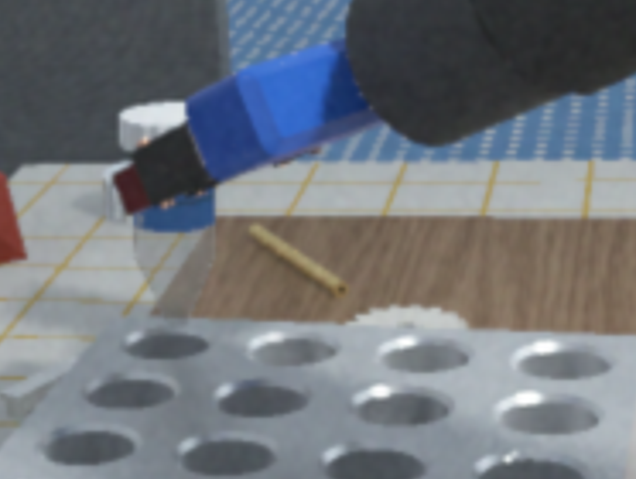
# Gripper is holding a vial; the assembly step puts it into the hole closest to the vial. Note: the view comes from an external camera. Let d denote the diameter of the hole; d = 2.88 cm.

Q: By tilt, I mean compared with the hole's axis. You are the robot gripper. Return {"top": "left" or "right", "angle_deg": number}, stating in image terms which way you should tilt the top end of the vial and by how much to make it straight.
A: {"top": "left", "angle_deg": 2}
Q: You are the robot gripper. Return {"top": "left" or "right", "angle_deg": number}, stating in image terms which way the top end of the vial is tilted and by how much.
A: {"top": "right", "angle_deg": 2}
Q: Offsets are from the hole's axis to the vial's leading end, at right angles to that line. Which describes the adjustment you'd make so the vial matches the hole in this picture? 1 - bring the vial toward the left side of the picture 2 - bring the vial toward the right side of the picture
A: 1
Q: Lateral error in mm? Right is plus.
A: 3.8 mm
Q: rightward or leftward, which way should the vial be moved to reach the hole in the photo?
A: leftward
